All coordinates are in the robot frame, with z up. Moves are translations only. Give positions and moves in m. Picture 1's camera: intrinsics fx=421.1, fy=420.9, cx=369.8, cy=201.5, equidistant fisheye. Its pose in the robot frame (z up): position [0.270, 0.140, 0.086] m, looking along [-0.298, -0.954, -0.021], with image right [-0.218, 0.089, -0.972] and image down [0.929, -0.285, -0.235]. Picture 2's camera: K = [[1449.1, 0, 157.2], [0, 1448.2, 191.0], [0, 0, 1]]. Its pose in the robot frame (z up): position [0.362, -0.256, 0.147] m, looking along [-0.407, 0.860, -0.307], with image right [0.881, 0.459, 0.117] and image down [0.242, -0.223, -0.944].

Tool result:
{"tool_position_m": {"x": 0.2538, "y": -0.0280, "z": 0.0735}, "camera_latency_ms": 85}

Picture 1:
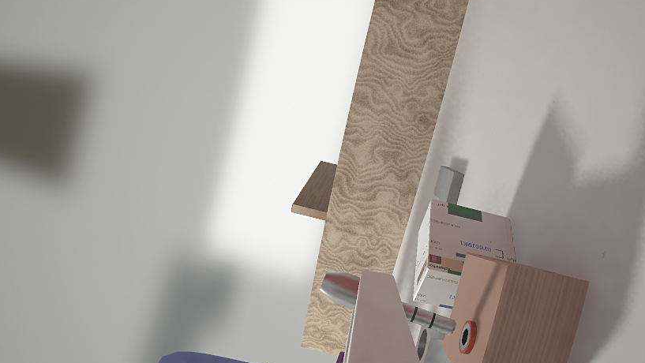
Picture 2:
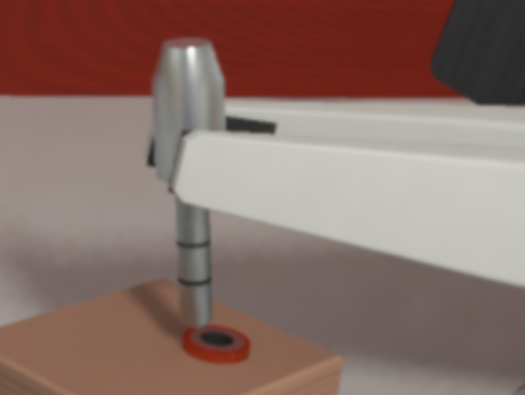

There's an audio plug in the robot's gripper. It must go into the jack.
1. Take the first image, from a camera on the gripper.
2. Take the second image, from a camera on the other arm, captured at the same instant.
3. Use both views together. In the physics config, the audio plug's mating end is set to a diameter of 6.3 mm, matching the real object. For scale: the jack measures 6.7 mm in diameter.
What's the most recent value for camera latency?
85 ms
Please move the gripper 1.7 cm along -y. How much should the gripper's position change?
{"x": 0.0000, "y": -0.0170, "z": 0.0000}
